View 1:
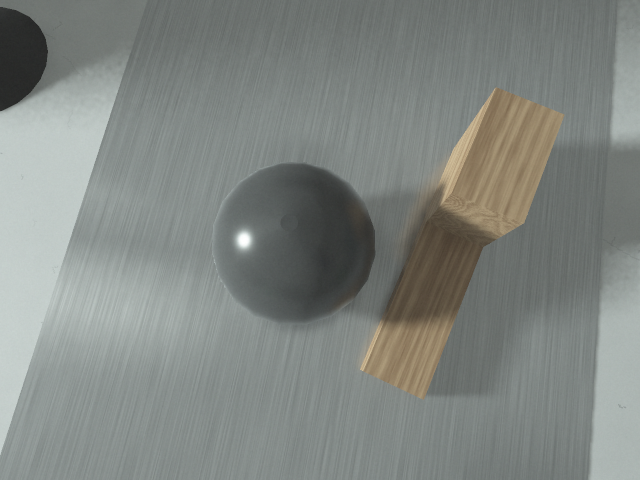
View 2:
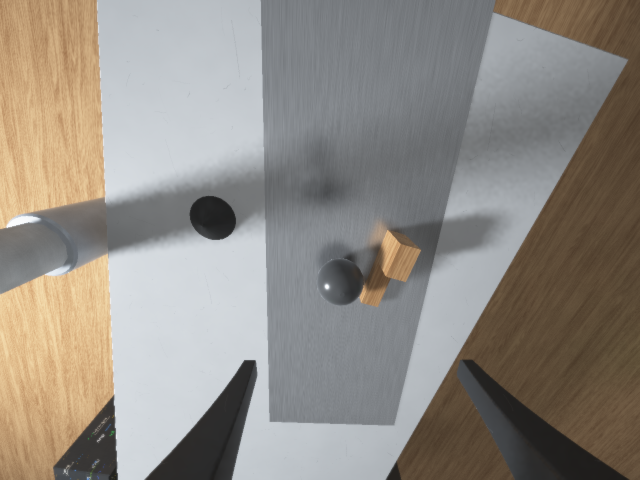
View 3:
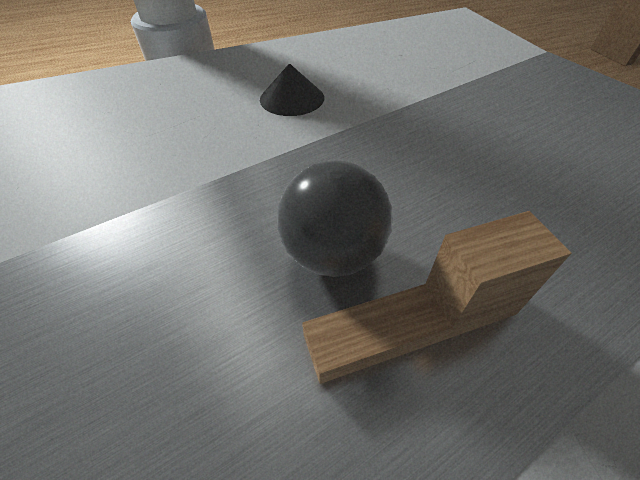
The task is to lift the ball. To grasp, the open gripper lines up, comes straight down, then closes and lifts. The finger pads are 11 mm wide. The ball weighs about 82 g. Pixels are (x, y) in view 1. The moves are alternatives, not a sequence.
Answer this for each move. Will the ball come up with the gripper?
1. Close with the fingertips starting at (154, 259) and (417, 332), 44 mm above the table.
No.
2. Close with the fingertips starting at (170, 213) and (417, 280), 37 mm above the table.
Yes.
